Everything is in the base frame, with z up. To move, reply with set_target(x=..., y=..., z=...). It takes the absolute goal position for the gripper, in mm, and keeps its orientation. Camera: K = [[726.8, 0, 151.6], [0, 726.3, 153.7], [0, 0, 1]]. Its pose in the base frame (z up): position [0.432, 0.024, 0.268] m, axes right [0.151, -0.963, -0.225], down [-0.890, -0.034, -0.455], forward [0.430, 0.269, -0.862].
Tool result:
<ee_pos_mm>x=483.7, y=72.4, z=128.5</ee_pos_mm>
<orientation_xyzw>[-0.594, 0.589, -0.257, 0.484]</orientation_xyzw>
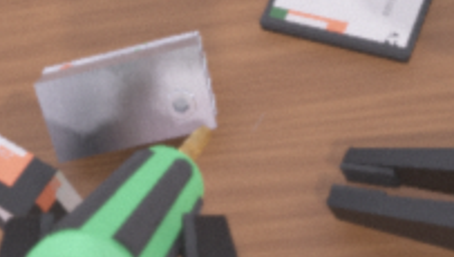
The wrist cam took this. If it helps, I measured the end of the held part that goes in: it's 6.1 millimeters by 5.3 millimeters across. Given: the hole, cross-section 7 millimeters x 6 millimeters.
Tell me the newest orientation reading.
[-0.594, 0.589, -0.257, 0.484]
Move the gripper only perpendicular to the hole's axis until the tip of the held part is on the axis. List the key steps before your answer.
Now at x=483.7, y=72.4, z=128.5
Move by x=2.0, y=8.5, z=4.8
x: 483.7 + 2.0 = 485.7
y: 72.4 + 8.5 = 80.9
z: 128.5 + 4.8 = 133.3
Answer: set_target(x=485.7, y=80.9, z=133.3)
